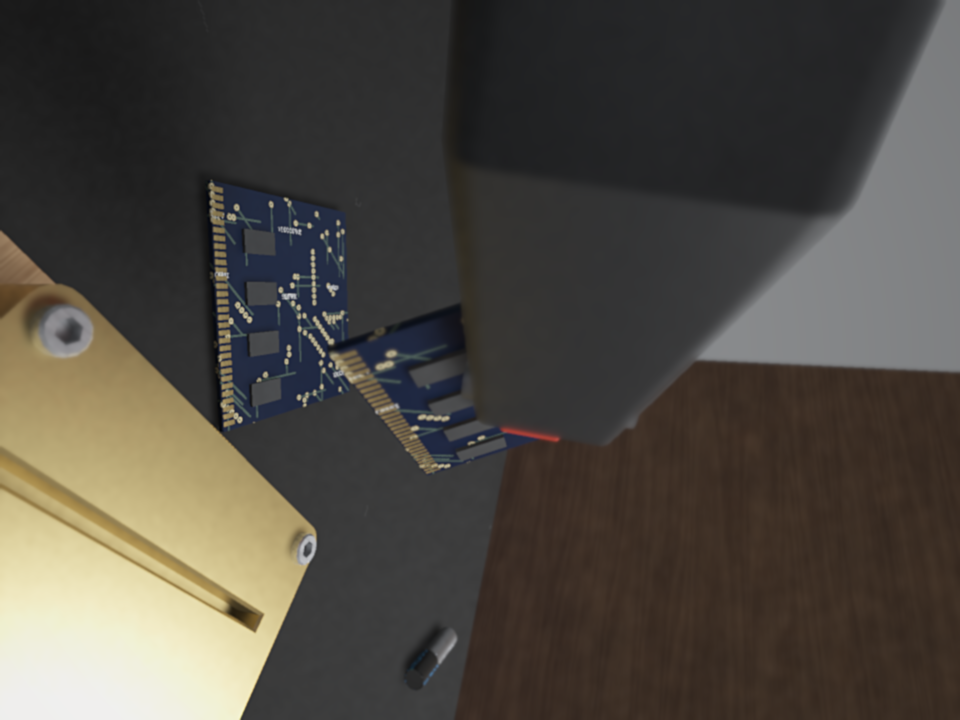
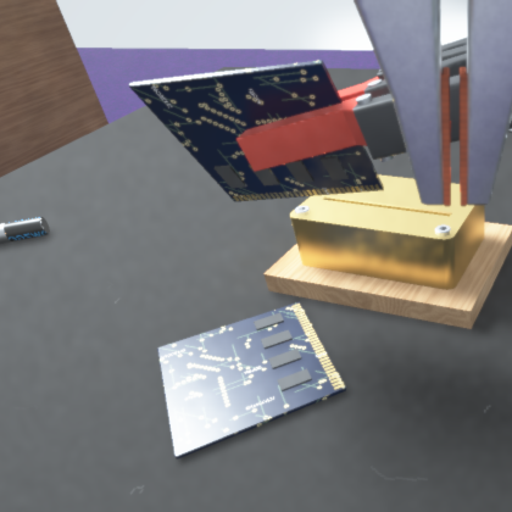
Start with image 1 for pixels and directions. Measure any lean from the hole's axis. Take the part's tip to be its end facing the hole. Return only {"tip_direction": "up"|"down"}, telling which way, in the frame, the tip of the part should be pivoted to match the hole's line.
{"tip_direction": "up"}
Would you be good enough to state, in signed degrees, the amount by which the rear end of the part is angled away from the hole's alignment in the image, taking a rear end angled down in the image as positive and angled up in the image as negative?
-25°
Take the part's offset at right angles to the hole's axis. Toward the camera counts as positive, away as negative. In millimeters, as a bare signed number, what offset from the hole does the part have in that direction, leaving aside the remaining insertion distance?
-27.9
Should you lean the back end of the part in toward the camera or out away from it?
toward
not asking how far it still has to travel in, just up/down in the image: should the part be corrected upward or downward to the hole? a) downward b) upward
a
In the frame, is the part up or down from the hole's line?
It's up from the line in the frame.
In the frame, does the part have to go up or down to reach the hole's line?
It has to go down in the frame.
